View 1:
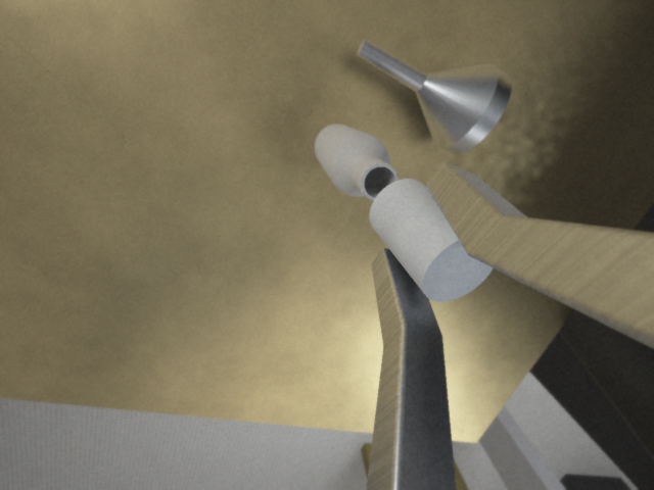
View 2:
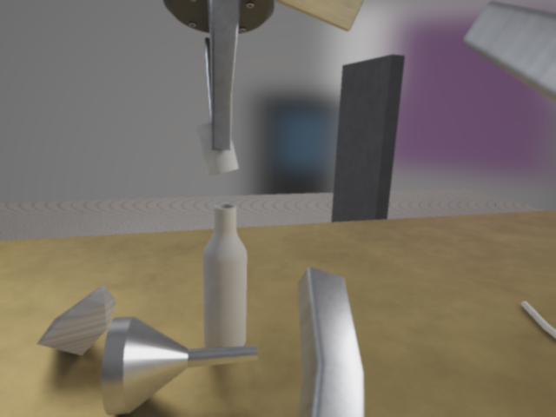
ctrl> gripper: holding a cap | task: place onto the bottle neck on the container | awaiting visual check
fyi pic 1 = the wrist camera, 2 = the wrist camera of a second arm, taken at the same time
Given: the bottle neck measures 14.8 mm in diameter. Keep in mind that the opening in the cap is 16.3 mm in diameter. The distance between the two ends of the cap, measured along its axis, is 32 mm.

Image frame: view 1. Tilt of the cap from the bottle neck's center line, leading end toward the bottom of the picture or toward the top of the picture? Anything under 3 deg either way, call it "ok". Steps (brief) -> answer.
Leading end at [398, 208]
30 mm back along its center line: [456, 266]
If it were straight, that would be at [442, 247]
The difference has a component of 21.7 px toward the bottom of the picture
At about 3.76 px/mm, that's 21.7 / 3.76 = 5.8 mm
Its rear end leans asin(5.8 / 30) = 11° that way, so its leading end points toward the top of the picture
Answer: Up

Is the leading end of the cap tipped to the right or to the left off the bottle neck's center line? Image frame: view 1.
Left

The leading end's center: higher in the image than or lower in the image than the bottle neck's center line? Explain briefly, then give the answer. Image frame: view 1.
Leading end at [398, 208], bottle neck at [379, 182]
Gap along the axis ≈ 22.5 mm
Pushed straight on, it lands at [379, 190]
Its miss has a component of 7.8 px toward the bottom of the picture
Scale that way ≈ 2.58 px/mm
Offset = 7.8 / 2.58 = 3.0 mm
Answer: Lower
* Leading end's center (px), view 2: [223, 171]
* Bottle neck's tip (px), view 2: [225, 206]
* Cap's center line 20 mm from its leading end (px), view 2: [215, 141]
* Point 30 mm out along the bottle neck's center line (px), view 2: [225, 160]
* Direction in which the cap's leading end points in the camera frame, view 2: [0.21, 0.96, 0.18]
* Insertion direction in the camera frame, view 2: [-0.04, 0.97, 0.25]
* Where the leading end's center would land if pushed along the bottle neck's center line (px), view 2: [223, 205]
